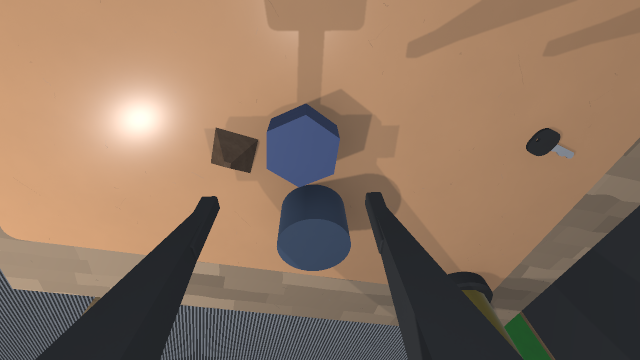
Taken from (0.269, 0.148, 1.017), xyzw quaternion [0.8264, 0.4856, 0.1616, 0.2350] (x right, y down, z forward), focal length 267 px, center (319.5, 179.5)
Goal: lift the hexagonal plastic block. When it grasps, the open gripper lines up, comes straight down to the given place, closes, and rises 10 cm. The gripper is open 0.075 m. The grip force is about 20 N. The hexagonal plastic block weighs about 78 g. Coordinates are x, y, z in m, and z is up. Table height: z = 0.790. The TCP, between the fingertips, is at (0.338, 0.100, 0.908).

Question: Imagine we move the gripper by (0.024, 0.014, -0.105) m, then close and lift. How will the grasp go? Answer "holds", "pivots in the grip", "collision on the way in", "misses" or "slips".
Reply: collision on the way in

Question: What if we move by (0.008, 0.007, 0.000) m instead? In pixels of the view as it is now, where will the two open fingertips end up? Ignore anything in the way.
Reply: (240, 207) and (384, 203)

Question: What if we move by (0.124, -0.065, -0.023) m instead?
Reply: (262, 313) and (348, 309)
